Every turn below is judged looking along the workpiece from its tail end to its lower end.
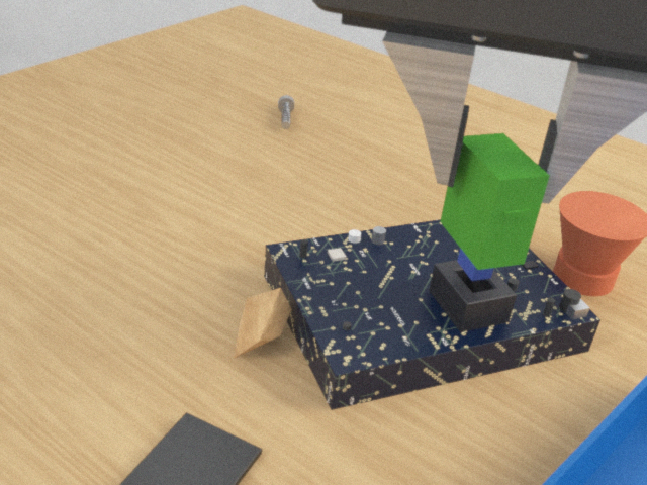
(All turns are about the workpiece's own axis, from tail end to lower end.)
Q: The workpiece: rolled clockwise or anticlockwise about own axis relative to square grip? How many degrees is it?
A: anticlockwise, 30.5 degrees
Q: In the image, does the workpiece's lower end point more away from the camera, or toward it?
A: away
